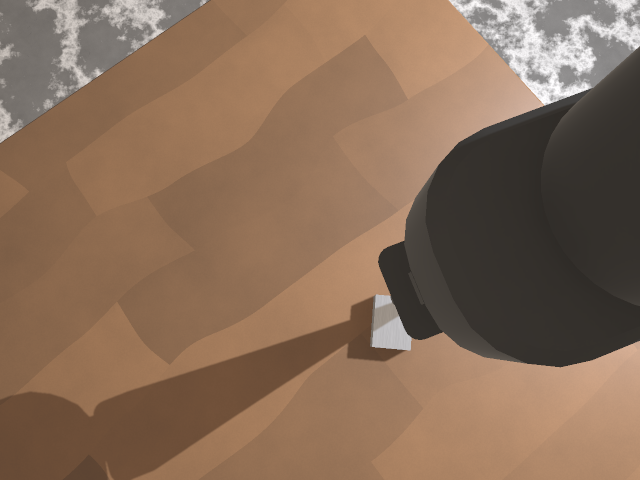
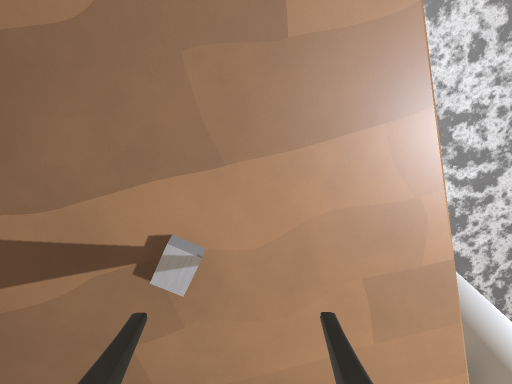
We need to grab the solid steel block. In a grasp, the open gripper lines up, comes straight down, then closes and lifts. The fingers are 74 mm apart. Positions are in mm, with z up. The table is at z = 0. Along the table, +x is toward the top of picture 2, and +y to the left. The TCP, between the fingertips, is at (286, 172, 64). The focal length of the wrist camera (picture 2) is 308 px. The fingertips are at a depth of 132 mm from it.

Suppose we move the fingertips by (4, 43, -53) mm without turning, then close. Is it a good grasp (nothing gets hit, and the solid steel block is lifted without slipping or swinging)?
No
